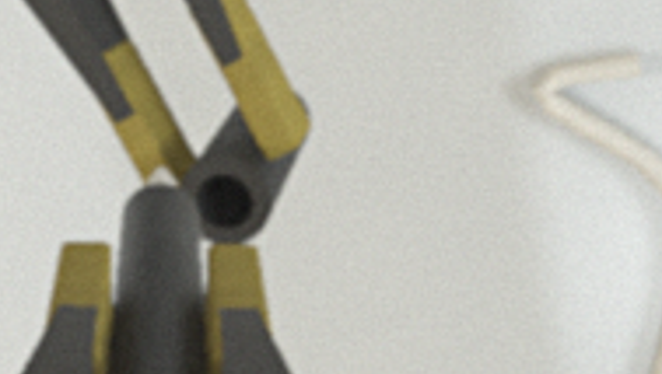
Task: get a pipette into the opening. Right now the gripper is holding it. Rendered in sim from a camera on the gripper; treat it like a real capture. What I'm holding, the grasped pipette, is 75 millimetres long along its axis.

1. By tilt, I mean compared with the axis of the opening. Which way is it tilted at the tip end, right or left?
left
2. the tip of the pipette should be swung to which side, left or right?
right
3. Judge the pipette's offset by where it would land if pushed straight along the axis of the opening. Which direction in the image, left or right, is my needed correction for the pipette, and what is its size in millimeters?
Right, 7.7 mm
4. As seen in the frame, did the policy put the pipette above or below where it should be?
Above
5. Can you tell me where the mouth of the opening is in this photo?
x=224, y=202
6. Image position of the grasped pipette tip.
x=161, y=173
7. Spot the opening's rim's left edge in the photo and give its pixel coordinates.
x=195, y=199
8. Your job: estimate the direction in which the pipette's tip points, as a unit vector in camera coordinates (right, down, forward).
[0.00, -0.42, 0.91]
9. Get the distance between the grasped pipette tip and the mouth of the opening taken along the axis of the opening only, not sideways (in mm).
10.6 mm
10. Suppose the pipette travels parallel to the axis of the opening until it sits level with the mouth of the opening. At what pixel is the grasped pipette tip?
x=177, y=151
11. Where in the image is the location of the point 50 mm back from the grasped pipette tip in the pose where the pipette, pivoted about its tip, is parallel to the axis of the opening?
x=54, y=313
